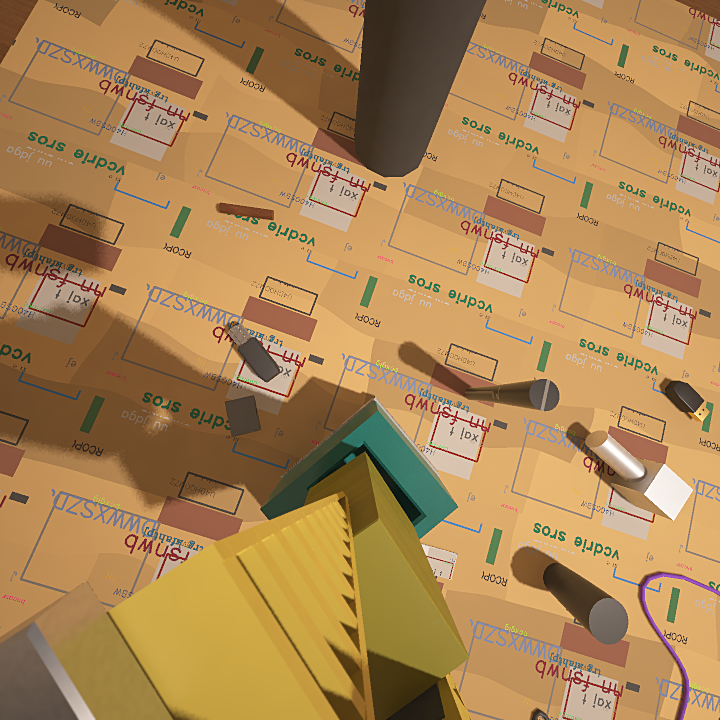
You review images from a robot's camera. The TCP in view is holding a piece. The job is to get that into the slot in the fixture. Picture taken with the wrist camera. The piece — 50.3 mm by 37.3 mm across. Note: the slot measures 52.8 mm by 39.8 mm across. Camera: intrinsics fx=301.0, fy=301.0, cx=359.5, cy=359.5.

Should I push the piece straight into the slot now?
Not yet. Tilt the piece's tail end 3 degrees left, pivoting on its tip. Turn it 7 degrees counterclockwise, as seen from its tail end. Shift the piece 0.003 m right and 0.002 m toward the camera. Then slide it straight in.
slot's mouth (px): (366, 502)
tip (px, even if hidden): (361, 507)
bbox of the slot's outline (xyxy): [310, 444, 422, 560]
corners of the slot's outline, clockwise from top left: (310, 488), (363, 444), (422, 515), (369, 560)
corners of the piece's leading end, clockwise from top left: (310, 488), (364, 452), (412, 525), (358, 562)
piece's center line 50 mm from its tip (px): (367, 561)
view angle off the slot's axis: 25 degrees
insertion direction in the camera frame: [0.01, 0.01, 1.00]
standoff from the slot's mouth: 0.003 m
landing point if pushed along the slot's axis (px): (361, 504)
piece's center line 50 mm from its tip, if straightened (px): (360, 566)
